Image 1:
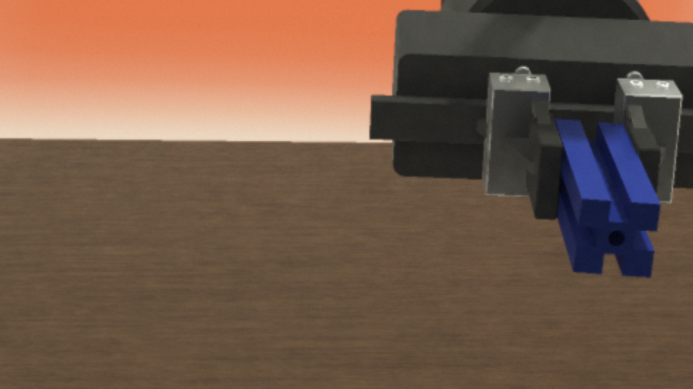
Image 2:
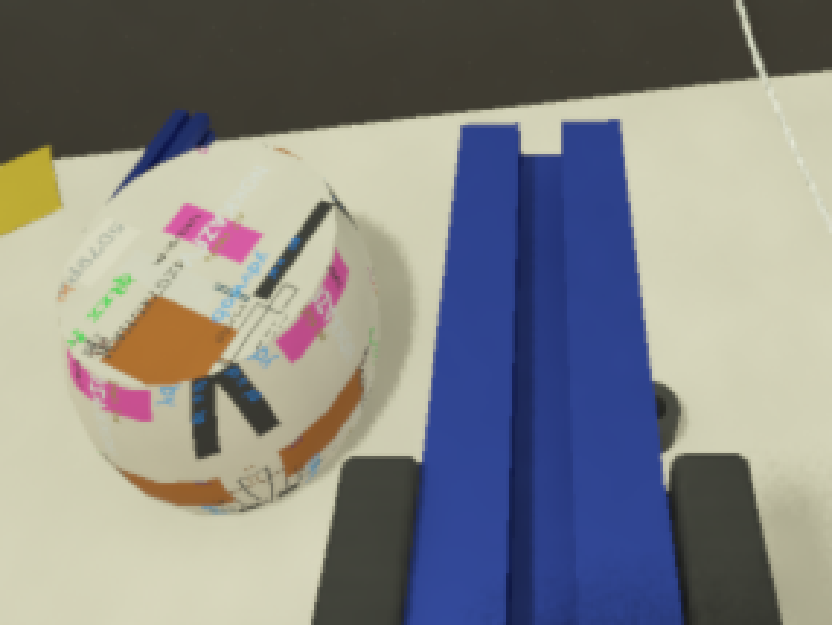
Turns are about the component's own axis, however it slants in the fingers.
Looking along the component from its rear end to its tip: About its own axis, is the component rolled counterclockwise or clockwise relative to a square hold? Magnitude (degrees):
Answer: counterclockwise, 1.9°
